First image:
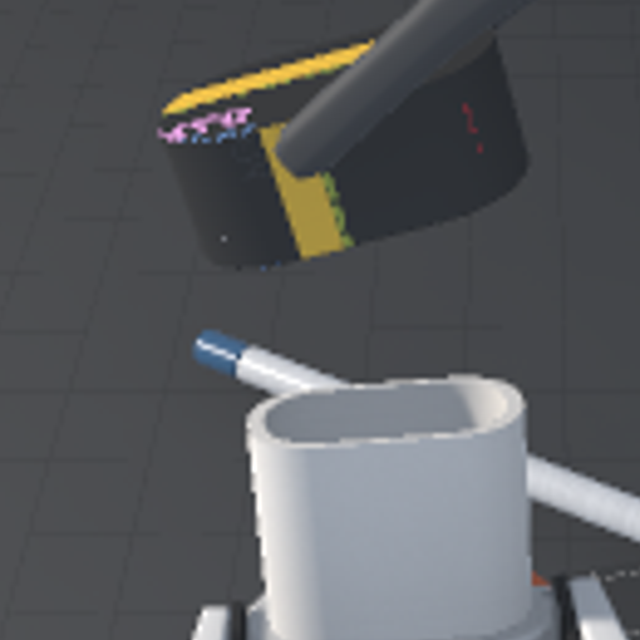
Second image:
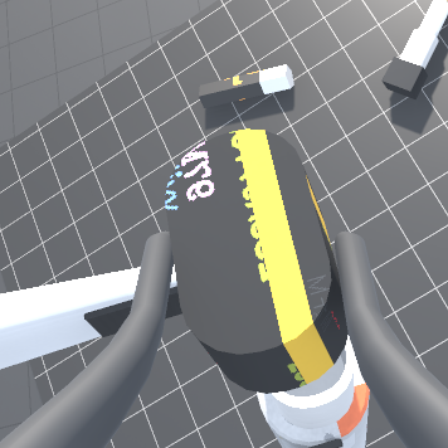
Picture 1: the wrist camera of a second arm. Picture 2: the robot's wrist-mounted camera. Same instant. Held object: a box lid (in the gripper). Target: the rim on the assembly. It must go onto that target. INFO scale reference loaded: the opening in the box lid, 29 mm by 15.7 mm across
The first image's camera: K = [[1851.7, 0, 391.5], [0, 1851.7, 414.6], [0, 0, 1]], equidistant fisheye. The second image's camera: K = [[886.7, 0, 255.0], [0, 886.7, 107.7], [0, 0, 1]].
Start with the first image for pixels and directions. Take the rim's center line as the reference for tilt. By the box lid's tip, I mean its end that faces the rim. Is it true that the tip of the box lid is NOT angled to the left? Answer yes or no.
yes
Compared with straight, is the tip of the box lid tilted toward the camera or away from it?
The tip is tilted 6° away from the camera.
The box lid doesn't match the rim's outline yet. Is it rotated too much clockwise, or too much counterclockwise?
It's rotated too much clockwise.
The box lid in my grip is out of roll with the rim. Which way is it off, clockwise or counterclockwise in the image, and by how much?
Clockwise, by 3°.
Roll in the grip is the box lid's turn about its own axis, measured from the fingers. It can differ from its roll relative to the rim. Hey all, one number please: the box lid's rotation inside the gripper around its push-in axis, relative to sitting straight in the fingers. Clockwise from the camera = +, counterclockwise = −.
-11°
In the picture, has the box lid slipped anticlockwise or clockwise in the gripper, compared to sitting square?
anticlockwise
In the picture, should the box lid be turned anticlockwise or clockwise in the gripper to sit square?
clockwise
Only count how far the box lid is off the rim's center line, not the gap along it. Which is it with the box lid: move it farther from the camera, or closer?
Move it farther from the camera, 2.0 mm.
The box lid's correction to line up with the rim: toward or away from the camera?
Away
